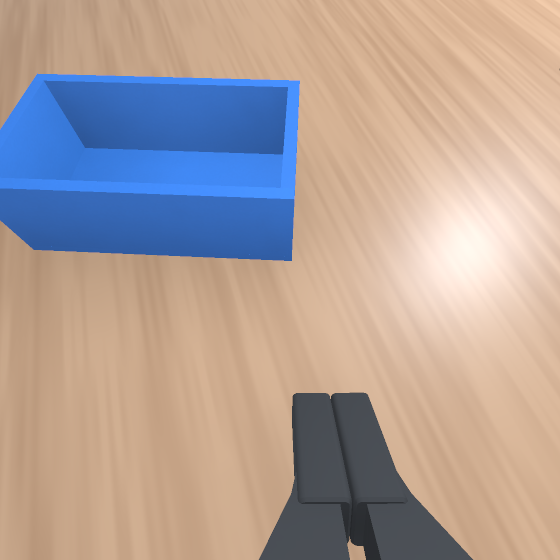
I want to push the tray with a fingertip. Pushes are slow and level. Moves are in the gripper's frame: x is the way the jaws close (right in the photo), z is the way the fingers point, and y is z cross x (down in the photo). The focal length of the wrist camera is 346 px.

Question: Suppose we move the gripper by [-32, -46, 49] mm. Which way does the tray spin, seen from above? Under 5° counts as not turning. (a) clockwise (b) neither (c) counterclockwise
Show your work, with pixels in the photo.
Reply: The push goes from [329, 411] to [222, 206].
In the photo, it goes mostly up.
The center of mass is at [166, 174].
The push's line passes right of the center of mass.
Pushing up, right of the center of mass, turns it counterclockwise.
Answer: c

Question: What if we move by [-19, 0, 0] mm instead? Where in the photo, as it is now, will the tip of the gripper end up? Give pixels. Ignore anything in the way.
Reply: [253, 411]

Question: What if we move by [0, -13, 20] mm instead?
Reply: [322, 330]

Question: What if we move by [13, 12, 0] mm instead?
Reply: [378, 448]

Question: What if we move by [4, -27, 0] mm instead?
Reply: [352, 313]
